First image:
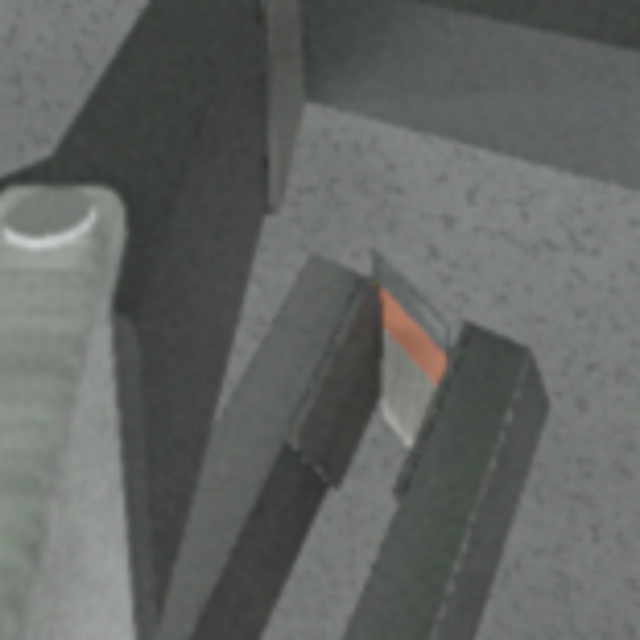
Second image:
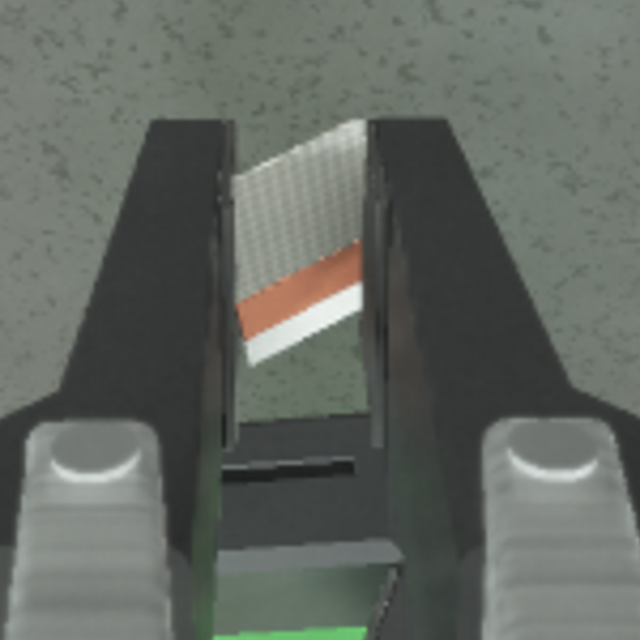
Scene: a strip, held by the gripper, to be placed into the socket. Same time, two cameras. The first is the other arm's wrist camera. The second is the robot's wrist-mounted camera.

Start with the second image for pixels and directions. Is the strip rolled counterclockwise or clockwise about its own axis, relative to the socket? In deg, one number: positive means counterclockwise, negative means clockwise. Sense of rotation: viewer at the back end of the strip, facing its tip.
27

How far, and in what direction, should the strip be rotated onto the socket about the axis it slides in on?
27 degrees clockwise

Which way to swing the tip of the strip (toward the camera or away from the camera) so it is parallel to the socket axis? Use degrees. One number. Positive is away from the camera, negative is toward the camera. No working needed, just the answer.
-2

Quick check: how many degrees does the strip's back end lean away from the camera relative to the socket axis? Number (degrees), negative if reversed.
-2

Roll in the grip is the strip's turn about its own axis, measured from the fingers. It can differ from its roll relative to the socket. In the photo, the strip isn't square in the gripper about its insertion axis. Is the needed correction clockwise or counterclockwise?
Clockwise

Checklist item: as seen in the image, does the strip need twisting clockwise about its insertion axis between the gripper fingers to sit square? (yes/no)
Yes

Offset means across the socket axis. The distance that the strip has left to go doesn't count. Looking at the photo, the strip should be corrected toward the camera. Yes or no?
No

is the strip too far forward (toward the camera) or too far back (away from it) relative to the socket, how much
too far forward, 3 mm

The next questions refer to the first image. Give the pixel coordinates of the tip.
[408, 286]

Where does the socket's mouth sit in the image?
[453, 78]

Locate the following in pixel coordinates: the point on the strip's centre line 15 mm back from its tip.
[415, 389]

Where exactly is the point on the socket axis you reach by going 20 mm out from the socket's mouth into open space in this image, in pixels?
[467, 235]

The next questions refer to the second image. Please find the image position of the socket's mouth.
[283, 470]

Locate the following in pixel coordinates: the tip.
[316, 328]

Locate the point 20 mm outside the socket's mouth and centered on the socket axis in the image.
[256, 367]

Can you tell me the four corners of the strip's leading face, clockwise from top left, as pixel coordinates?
[247, 360], [379, 291], [382, 296], [250, 365]

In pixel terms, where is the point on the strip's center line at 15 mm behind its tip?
[300, 231]

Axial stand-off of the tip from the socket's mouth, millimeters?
28 mm

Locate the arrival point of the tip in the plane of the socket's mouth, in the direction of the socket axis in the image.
[347, 480]

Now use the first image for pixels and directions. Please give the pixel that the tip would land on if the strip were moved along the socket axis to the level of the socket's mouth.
[385, 73]
